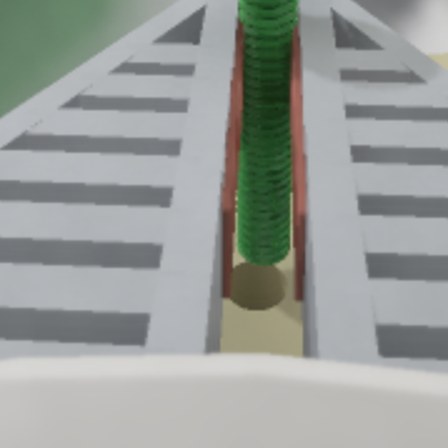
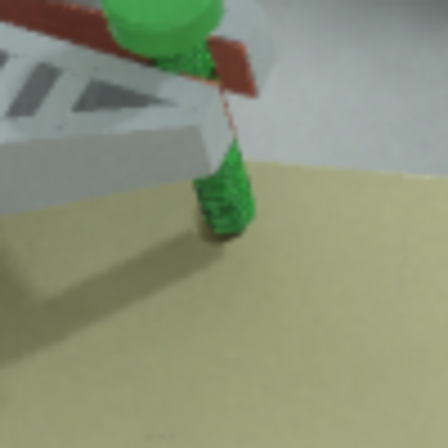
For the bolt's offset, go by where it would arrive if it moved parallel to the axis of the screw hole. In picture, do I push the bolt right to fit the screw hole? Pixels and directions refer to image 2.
No

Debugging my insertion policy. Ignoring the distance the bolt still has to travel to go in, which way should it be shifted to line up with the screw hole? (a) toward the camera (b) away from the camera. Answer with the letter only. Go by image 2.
b

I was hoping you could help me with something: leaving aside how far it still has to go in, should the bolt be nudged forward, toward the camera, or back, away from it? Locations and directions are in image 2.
back

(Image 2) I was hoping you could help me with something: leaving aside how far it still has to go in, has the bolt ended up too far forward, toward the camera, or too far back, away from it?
forward
